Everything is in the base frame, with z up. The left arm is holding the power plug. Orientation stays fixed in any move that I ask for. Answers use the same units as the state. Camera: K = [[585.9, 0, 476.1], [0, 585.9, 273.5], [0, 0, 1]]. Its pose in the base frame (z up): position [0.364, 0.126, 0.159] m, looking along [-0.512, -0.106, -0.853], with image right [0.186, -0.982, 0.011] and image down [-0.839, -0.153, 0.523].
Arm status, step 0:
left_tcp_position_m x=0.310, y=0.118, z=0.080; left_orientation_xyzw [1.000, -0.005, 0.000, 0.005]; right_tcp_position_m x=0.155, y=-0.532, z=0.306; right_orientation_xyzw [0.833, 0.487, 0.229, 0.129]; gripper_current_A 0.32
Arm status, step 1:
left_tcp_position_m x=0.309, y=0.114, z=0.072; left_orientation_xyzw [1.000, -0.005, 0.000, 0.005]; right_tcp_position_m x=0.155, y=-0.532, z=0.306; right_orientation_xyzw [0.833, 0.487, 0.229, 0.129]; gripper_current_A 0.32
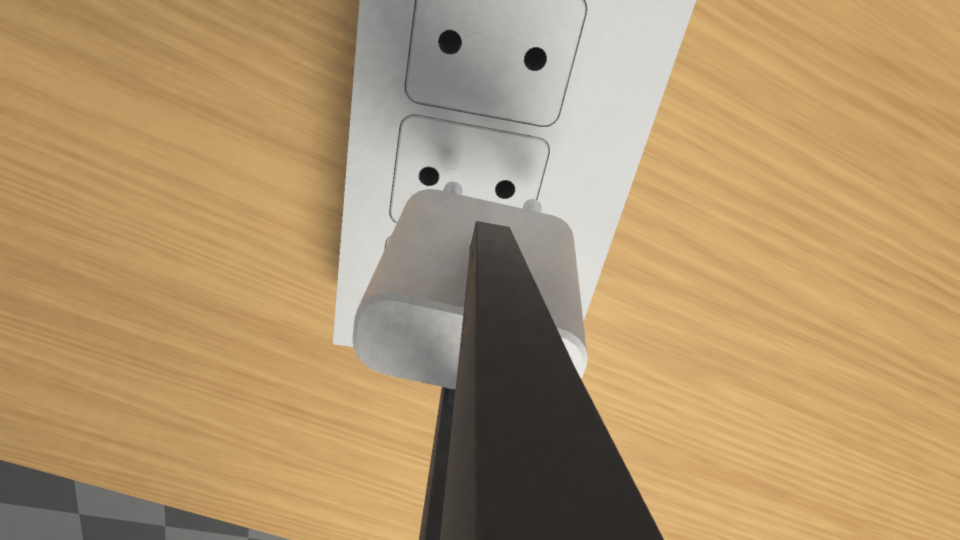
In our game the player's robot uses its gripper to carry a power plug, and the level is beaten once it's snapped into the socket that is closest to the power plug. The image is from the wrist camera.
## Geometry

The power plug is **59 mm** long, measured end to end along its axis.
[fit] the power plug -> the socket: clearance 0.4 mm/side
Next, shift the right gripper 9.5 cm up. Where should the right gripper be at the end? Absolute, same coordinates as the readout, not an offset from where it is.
x=0.155, y=-0.532, z=0.401

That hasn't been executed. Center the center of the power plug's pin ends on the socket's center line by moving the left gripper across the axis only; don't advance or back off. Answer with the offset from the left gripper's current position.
x=-0.001, y=0.006, z=0.000

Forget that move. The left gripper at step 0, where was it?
x=0.310, y=0.118, z=0.080

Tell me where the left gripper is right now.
x=0.309, y=0.114, z=0.072
